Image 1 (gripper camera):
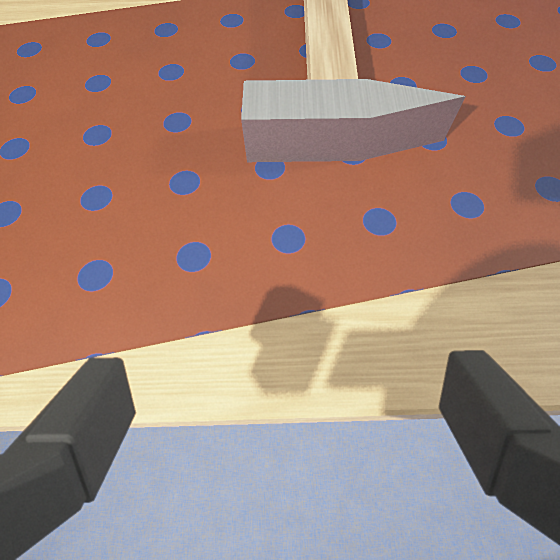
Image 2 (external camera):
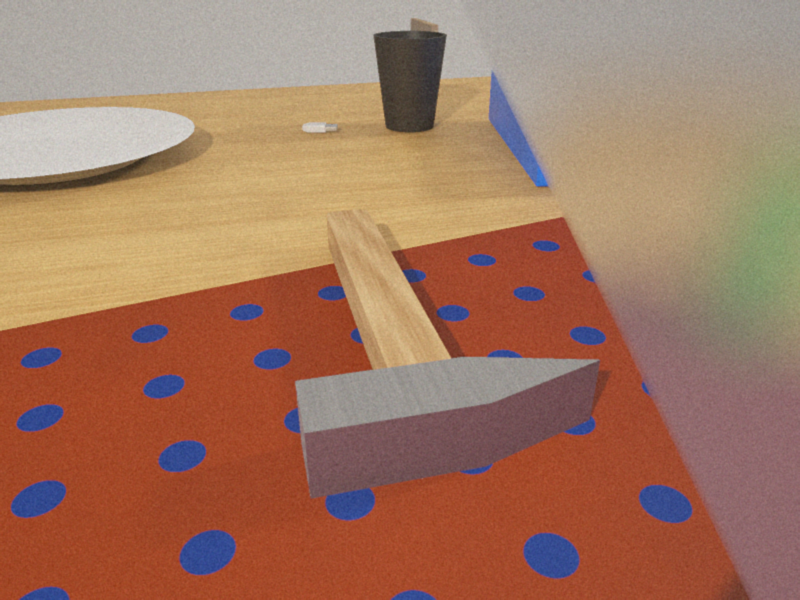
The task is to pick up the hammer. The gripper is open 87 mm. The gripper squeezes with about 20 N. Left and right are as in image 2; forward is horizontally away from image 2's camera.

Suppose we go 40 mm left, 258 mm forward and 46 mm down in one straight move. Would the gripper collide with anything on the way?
Yes.
